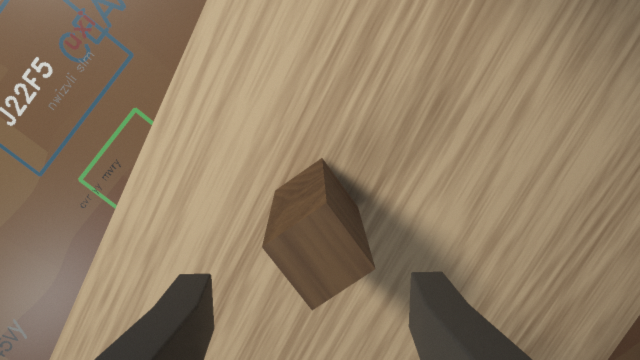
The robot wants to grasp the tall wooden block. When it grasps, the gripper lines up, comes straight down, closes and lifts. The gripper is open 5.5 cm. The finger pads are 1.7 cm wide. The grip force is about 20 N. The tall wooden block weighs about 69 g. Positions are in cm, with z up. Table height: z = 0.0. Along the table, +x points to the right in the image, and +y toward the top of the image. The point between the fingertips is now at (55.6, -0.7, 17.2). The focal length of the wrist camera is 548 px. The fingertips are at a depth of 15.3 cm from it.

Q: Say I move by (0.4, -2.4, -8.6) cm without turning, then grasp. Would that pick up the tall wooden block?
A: Yes

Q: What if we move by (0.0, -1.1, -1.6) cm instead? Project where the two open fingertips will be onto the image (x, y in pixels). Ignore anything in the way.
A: (223, 310) and (399, 308)

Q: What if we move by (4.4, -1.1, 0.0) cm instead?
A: (368, 335) and (560, 333)

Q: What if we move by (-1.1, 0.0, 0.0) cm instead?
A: (171, 303) and (368, 302)

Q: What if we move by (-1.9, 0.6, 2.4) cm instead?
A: (111, 328) and (346, 325)

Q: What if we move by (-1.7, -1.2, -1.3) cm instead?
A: (165, 318) and (344, 316)

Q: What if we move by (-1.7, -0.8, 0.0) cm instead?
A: (153, 327) and (348, 325)

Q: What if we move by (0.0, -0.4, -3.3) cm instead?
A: (230, 266) and (392, 265)

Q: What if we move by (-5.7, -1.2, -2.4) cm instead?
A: (53, 301) and (222, 300)
